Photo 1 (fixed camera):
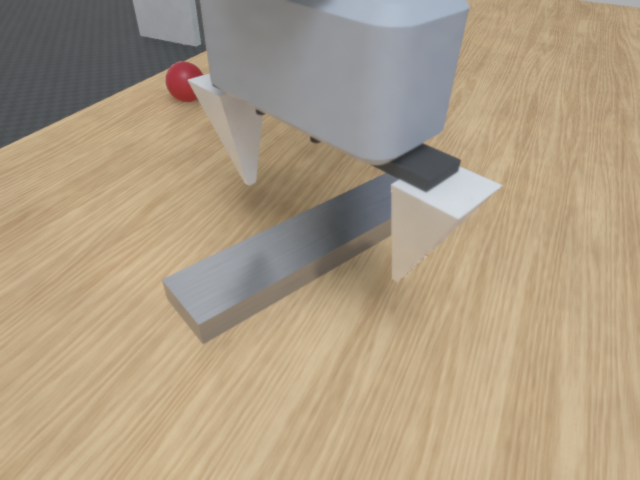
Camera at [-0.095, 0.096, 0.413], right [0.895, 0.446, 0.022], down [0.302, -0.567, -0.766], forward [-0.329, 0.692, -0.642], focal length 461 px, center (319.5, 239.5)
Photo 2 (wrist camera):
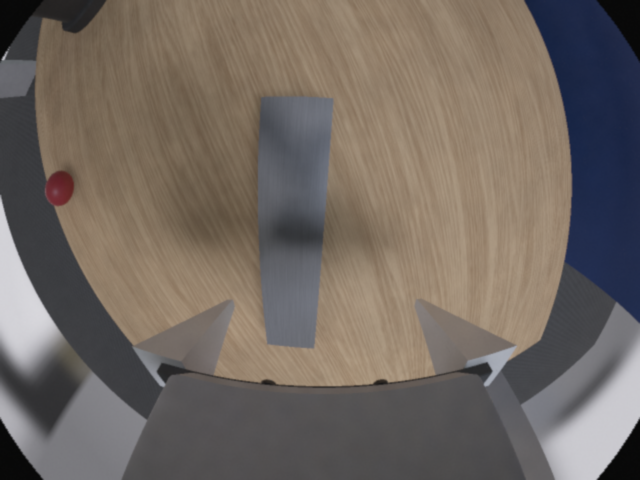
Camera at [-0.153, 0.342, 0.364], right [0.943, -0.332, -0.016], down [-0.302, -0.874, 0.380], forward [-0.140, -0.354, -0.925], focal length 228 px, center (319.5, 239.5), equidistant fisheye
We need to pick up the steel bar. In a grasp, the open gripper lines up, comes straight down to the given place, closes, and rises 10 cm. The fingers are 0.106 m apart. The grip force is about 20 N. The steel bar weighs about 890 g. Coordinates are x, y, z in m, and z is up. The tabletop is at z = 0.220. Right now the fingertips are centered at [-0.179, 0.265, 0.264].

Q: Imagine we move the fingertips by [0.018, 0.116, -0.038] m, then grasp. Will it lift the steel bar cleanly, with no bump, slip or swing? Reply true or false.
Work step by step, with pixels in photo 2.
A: Open fingertips: [206, 107] and [377, 96]
Their height above the table: 0.006 m
Way in: clear.
The fingers overlap it by 0.009 m from their tips.
They meet a corner or a slope.
That's too steep for friction to hold.
Answer: false
